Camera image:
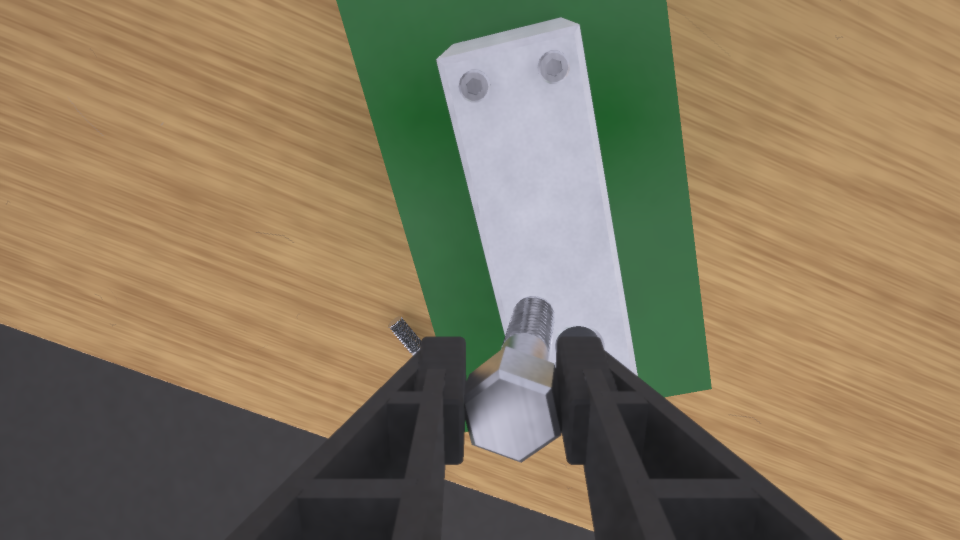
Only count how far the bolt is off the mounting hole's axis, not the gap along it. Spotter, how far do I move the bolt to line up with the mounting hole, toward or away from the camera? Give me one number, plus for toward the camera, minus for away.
-12 mm
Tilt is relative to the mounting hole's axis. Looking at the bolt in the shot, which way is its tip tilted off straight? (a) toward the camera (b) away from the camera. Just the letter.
b
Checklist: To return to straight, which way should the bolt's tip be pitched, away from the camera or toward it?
The tip should be pitched 4.9° toward the camera.
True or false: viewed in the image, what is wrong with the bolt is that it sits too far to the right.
False
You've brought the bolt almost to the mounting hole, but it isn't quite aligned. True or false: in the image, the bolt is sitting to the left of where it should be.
True
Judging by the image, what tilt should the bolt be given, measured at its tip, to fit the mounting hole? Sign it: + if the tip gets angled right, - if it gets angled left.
-6.7°
